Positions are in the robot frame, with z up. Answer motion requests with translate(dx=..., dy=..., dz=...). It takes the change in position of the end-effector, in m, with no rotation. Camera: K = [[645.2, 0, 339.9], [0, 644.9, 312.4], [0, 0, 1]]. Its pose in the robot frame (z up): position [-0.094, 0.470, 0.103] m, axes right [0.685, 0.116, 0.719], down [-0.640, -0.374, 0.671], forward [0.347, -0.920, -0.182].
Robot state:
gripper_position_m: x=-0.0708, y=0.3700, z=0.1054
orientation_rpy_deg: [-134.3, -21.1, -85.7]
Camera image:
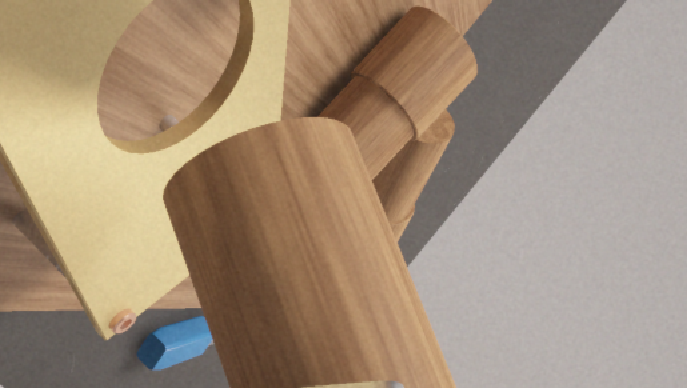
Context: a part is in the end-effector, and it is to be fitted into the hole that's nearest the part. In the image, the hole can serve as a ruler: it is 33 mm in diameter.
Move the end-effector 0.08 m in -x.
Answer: translate(dx=-0.0800, dy=0.0000, dz=0.0000)
